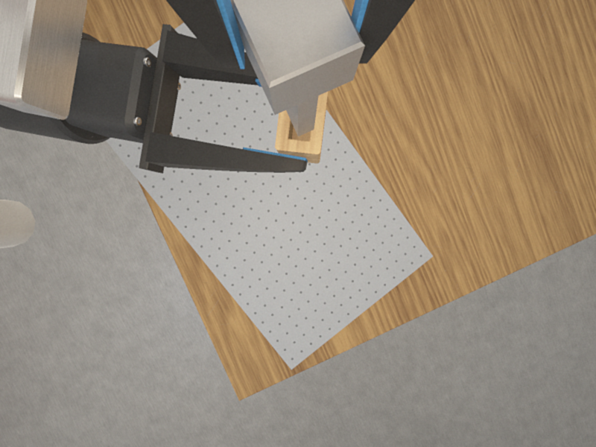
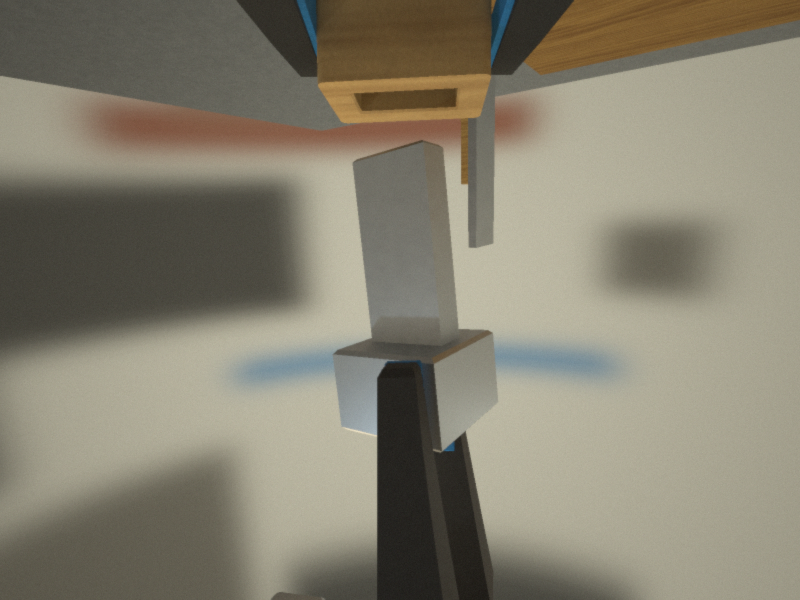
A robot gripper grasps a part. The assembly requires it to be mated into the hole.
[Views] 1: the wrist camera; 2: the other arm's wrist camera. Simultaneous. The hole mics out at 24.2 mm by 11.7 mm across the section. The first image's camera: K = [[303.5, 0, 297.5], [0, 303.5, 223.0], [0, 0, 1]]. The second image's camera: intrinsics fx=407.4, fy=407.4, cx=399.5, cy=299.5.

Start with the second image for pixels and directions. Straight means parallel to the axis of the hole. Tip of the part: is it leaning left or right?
Left.
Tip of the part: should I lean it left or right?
Right.
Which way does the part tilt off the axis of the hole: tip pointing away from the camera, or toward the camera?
toward
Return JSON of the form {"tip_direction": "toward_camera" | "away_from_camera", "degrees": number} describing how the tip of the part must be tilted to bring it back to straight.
{"tip_direction": "away_from_camera", "degrees": 2}
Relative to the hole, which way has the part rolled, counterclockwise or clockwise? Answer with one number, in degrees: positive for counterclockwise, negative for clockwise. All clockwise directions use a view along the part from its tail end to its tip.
+31
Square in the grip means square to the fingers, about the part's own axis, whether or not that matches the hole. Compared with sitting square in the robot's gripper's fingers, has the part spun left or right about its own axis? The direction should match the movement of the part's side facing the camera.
left
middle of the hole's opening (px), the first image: [301, 117]
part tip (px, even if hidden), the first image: [297, 114]
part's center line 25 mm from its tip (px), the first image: [296, 90]
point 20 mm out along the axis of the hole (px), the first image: [299, 104]
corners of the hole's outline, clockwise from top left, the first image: [293, 93], [314, 95], [309, 140], [288, 138]
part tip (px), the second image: [396, 152]
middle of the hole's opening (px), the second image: [406, 102]
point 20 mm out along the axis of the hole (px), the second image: [407, 185]
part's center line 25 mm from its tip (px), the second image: [406, 255]
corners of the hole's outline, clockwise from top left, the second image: [352, 94], [458, 89], [455, 109], [361, 113]
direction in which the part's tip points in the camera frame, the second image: [-0.10, -0.99, -0.11]
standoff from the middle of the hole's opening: 12.1 mm
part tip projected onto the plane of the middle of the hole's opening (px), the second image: [395, 100]
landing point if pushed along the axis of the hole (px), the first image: [298, 121]
